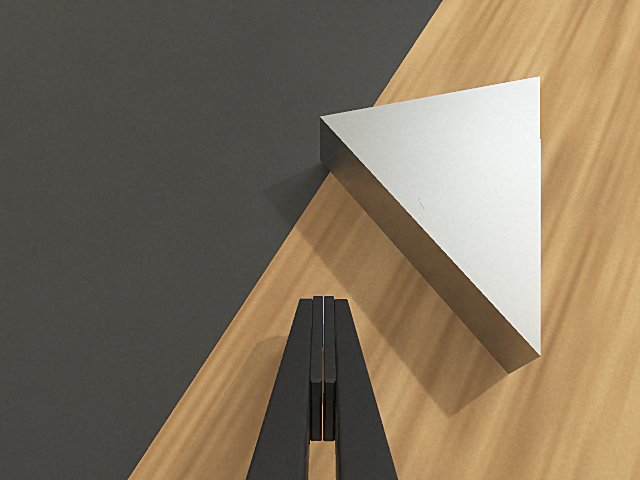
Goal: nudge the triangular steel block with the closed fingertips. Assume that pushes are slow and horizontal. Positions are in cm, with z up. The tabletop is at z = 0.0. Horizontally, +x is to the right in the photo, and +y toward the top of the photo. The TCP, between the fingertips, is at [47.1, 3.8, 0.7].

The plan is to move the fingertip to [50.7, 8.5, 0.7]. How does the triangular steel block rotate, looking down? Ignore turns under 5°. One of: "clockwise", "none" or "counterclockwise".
clockwise

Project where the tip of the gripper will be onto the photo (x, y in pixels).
[451, 160]

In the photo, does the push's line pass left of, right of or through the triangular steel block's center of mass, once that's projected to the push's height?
Left of it

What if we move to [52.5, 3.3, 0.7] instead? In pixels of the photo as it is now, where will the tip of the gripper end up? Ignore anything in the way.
[549, 343]

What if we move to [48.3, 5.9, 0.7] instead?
[370, 245]
